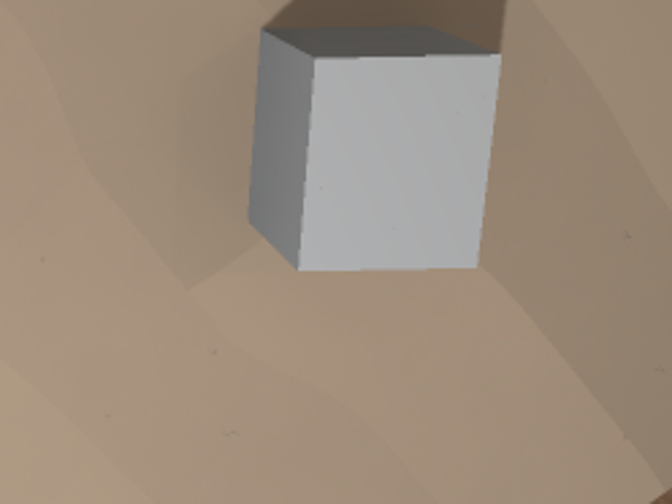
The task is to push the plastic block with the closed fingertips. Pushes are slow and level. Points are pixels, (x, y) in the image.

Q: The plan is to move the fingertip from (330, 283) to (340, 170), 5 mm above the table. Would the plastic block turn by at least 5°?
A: No.
